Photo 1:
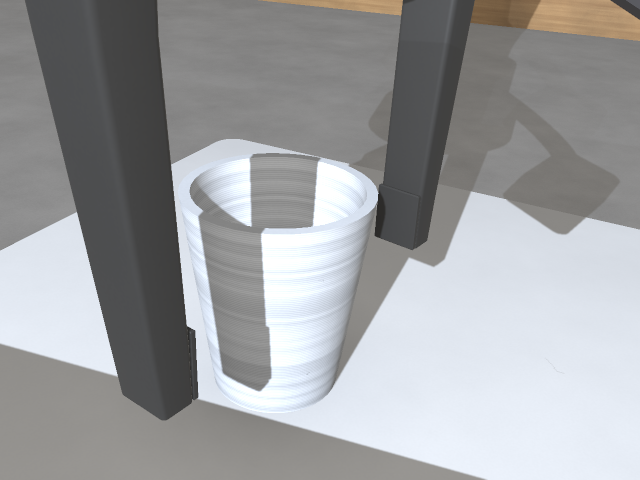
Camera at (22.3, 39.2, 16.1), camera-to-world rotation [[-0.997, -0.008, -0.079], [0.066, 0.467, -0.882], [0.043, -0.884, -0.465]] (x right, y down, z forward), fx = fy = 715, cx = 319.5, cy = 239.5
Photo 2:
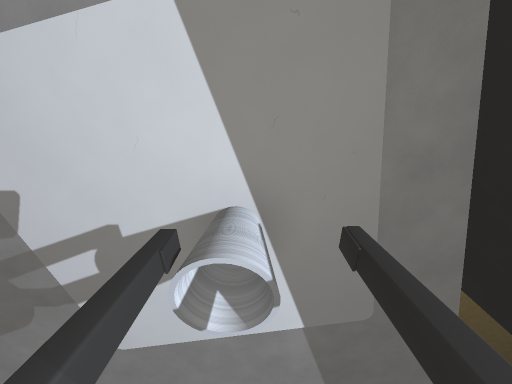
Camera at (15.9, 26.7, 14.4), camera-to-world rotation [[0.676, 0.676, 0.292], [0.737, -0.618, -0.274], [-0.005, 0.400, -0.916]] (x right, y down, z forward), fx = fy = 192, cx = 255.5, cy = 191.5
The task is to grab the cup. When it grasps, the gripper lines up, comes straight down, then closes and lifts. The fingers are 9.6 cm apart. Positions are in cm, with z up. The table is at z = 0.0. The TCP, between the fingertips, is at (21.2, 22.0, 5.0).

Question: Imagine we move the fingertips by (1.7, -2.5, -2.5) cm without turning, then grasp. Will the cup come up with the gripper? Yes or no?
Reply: Yes

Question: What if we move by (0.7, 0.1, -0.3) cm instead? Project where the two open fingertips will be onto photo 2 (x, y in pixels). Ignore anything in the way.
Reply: (190, 242) and (345, 240)
